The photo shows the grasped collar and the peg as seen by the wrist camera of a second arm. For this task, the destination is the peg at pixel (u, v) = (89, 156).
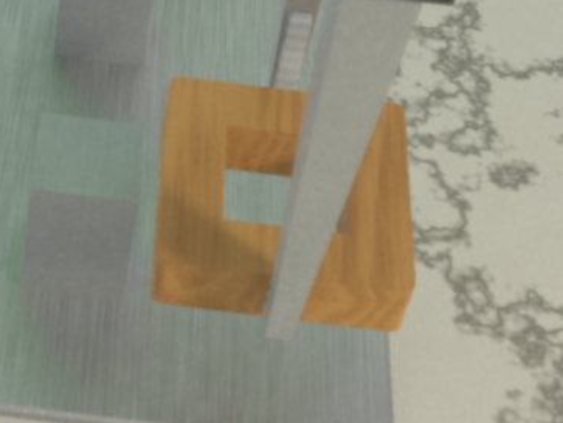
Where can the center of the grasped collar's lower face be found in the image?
(275, 220)
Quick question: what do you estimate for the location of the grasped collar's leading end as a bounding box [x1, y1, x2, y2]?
[149, 118, 401, 334]
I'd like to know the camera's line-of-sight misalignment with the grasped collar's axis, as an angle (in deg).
41
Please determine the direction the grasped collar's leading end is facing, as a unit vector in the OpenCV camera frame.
[-0.07, 0.70, 0.71]
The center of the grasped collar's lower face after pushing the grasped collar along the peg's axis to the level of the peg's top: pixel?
(272, 235)
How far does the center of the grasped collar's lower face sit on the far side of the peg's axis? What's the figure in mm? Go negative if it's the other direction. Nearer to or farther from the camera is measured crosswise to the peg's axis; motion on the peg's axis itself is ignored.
-11.2
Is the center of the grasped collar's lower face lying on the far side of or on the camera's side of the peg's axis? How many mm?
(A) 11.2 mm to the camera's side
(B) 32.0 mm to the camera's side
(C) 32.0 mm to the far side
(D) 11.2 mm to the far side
A
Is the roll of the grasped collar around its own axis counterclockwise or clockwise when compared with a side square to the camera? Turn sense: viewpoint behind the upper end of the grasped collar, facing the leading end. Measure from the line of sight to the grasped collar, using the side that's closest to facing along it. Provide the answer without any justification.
counterclockwise
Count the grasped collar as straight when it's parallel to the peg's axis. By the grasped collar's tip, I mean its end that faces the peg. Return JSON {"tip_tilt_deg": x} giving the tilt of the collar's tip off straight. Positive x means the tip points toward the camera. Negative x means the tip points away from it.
{"tip_tilt_deg": -2}
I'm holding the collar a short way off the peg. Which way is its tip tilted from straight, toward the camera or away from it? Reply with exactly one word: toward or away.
away
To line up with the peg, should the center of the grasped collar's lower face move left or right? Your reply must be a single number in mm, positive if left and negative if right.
36.7
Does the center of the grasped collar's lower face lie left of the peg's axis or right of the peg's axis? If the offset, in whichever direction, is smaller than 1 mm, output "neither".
right
